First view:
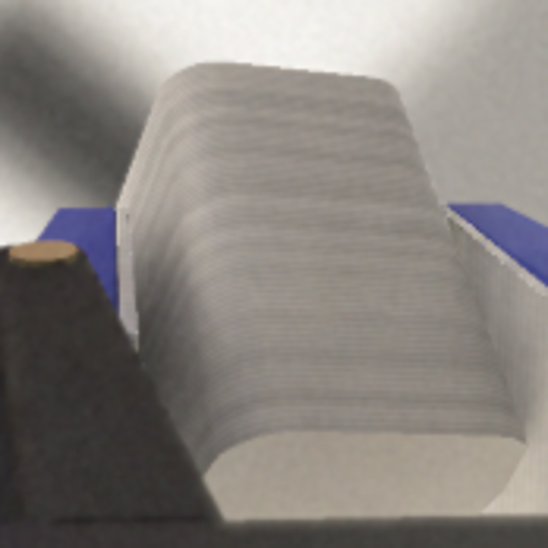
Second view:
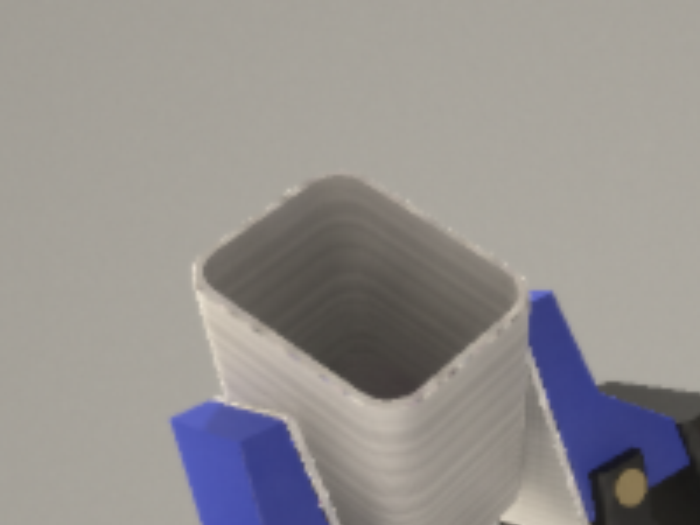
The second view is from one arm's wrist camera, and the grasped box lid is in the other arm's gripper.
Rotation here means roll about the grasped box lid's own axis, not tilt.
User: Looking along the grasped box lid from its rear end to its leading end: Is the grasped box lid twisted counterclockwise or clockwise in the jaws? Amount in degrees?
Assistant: 12.8° clockwise

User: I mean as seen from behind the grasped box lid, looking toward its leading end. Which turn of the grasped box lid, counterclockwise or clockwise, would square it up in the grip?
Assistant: counterclockwise
